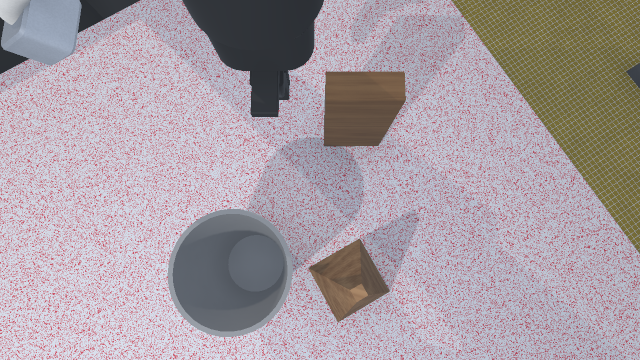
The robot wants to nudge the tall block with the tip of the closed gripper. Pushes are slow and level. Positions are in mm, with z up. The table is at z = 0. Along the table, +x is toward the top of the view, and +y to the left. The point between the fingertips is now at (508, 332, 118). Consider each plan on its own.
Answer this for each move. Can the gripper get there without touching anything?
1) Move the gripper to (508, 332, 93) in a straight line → Yes.
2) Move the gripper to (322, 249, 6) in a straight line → No.
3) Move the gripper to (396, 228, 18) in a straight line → No.
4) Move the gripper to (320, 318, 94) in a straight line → No.
